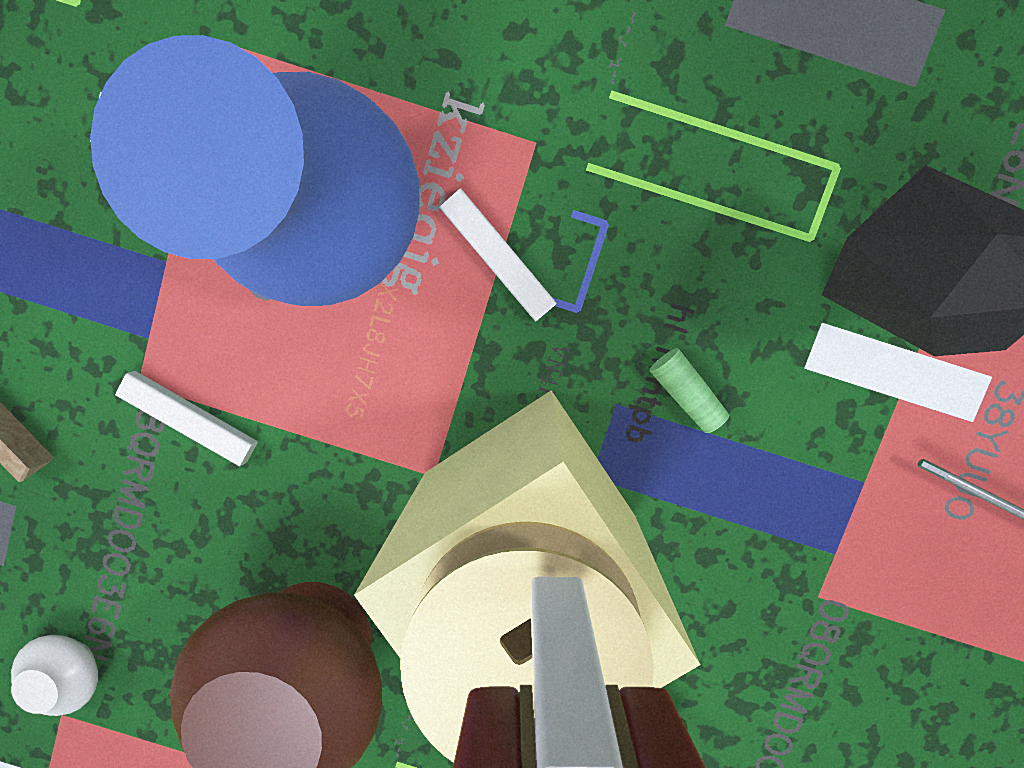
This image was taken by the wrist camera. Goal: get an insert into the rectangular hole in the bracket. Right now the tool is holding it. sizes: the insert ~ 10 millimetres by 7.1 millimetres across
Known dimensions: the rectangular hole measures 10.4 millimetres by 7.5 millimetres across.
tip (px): (556, 594)
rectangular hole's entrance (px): (528, 640)
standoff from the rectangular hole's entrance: 6.3 mm
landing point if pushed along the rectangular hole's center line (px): (555, 580)
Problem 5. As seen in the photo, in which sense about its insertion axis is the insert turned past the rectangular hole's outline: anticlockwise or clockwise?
clockwise
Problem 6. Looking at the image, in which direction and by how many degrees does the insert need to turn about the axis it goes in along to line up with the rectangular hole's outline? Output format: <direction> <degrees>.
counterclockwise 34
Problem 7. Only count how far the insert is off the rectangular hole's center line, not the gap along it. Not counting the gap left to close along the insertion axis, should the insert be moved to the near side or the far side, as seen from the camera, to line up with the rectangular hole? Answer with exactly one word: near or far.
far
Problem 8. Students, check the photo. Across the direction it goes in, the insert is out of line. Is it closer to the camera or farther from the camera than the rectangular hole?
Closer
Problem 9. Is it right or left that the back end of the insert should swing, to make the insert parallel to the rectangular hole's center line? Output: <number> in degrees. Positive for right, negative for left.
-1
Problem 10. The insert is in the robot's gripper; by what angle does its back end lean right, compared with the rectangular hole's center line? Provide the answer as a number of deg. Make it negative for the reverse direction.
1
